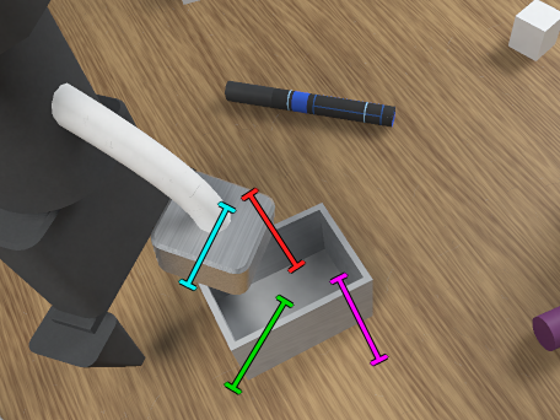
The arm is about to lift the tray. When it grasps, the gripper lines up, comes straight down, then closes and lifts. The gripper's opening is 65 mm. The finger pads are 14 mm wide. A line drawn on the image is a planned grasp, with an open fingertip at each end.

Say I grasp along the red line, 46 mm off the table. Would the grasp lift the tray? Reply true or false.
true
